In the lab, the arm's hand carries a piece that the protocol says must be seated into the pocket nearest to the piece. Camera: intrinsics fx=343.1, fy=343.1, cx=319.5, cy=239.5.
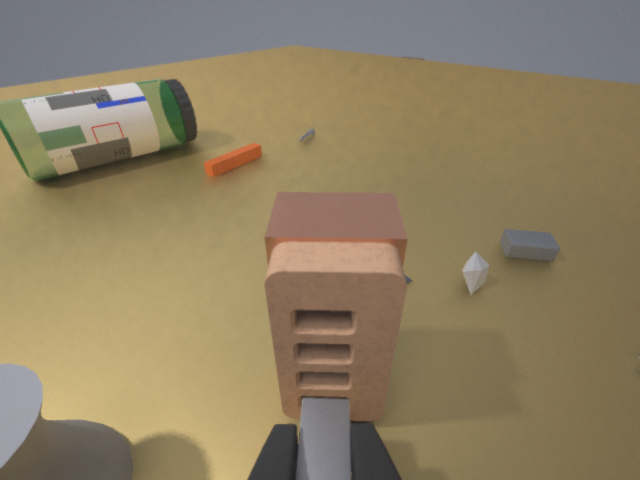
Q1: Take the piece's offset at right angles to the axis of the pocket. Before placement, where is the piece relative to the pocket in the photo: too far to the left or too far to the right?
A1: It's too far to the right.
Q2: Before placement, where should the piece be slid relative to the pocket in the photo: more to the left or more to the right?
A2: It should be slid more to the left.
